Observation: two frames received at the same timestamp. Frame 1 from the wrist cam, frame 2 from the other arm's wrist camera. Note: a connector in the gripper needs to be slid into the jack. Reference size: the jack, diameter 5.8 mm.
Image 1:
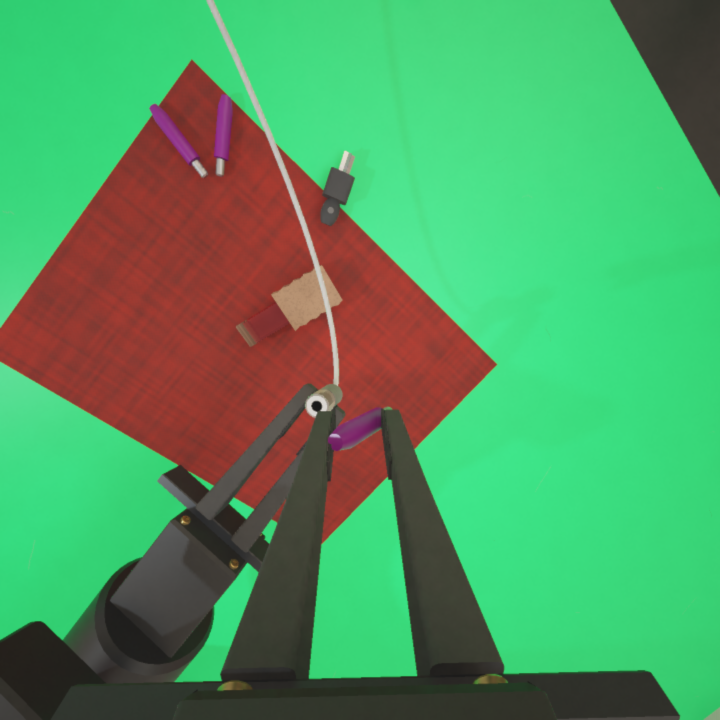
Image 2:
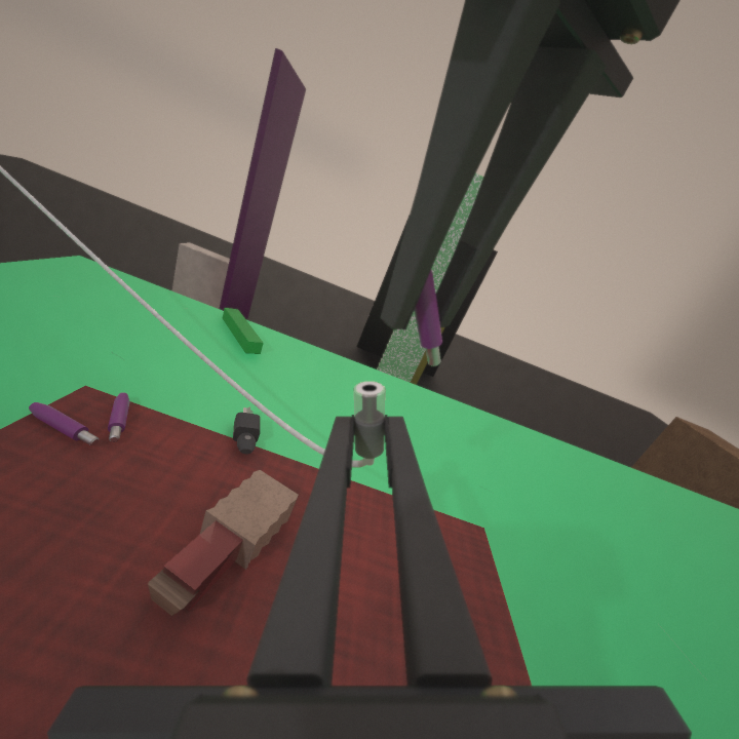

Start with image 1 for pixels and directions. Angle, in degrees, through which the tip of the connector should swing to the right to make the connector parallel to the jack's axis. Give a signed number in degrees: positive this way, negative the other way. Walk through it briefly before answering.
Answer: Tip at (388, 412)
30 mm back along its center line: (359, 428)
If it were straight, that would be at (381, 431)
The difference has a component of 23.0 px to the left
At about 2.6 px/mm, that's 23.0 / 2.6 = 8.8 mm
Its tail end leans asin(8.8 / 30) = 17° that way, so its tip points to the right
Answer: -17
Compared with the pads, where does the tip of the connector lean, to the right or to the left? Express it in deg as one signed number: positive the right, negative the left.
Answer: 28
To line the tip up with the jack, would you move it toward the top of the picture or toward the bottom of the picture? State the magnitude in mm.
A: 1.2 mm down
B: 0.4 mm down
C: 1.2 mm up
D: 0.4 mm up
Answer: C
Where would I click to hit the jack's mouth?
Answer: (316, 406)
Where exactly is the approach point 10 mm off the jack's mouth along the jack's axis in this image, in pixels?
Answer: (310, 411)
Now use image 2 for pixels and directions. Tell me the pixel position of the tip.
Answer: (434, 363)
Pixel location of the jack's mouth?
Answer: (369, 388)
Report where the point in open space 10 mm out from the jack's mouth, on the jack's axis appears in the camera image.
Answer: (369, 364)
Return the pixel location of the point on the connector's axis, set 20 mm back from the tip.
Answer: (428, 323)
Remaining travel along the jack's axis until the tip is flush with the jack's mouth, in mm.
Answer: 0.7 mm
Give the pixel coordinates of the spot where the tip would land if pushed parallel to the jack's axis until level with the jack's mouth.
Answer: (434, 364)
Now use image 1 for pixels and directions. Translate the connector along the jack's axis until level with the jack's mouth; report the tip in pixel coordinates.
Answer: (388, 411)
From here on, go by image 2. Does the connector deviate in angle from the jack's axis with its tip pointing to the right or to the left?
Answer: Right
